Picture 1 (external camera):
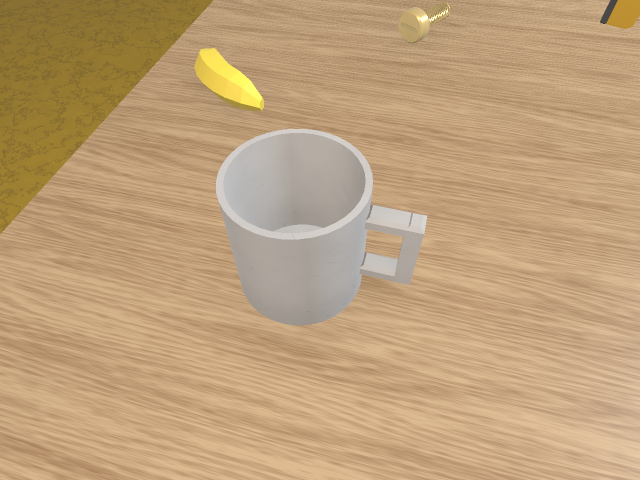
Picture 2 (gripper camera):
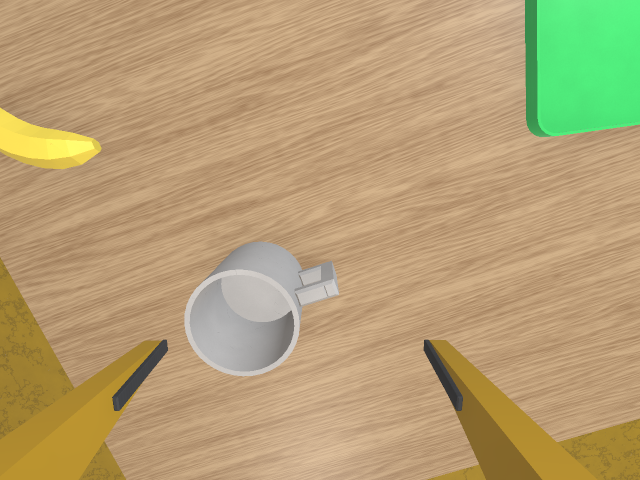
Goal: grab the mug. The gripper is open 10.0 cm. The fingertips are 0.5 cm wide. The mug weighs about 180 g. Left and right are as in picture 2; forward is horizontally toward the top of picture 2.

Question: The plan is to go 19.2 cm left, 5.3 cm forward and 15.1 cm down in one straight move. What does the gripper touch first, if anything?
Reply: Nothing
